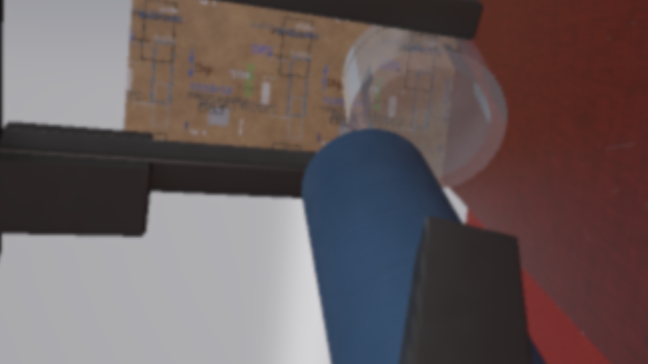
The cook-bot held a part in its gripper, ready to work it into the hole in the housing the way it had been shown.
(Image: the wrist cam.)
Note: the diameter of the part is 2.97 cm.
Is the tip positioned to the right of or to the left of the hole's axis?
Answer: left
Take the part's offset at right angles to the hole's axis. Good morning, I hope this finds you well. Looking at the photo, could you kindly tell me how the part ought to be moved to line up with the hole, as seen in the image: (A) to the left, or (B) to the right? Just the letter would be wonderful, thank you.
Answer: B
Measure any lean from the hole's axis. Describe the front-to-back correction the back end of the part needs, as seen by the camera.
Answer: Leaning away from the camera
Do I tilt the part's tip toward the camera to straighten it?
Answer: Yes.
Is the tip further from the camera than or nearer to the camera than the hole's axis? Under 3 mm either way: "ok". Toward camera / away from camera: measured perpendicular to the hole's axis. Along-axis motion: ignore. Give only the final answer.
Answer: nearer
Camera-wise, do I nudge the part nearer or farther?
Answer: farther
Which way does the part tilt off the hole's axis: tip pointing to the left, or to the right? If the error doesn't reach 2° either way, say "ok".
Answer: left
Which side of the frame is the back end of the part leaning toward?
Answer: Right
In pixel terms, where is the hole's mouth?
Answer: (429,124)
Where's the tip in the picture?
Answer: (367,189)
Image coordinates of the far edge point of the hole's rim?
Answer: (441,175)
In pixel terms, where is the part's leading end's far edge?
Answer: (383,242)
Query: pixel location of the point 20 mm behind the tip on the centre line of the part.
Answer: (382,228)
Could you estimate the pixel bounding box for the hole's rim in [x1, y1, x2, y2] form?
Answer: [367, 66, 489, 177]
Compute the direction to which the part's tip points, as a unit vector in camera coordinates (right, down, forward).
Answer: [-0.30, -0.36, 0.88]
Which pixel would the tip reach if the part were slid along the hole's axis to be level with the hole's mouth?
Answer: (356,113)
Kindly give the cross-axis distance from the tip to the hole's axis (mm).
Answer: 21.0 mm
